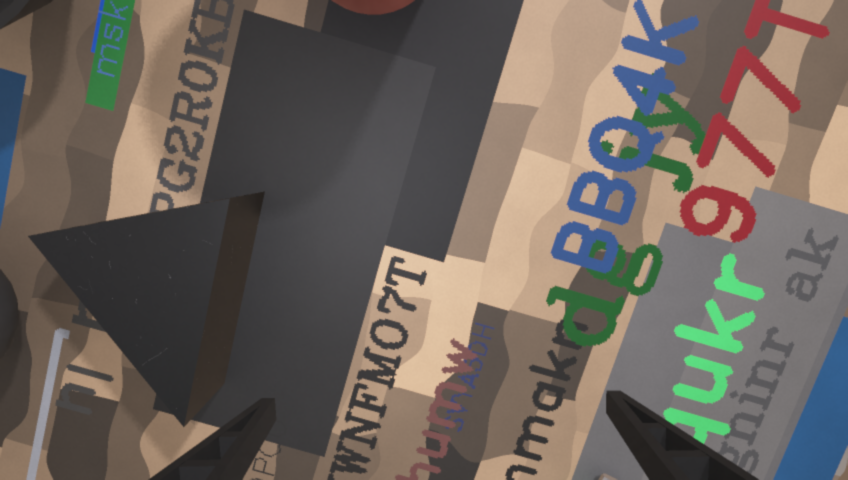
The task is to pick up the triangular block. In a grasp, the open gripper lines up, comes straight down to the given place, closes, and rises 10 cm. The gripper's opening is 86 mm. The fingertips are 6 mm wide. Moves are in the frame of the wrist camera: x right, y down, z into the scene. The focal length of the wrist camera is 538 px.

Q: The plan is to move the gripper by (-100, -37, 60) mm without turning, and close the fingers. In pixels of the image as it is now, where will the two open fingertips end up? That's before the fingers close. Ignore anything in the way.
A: (50, 259) and (279, 252)

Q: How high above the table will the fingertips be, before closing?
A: 25 mm

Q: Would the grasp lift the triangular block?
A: Yes

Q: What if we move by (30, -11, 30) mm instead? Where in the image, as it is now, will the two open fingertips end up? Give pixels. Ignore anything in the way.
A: (394, 345) and (667, 338)

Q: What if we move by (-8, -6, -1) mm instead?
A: (245, 387) and (577, 380)

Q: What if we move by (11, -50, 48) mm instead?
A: (343, 224) and (590, 217)

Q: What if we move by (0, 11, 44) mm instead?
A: (311, 400) and (562, 395)

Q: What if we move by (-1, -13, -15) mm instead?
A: (252, 372) and (623, 364)

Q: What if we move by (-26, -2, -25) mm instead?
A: (121, 434) and (521, 426)
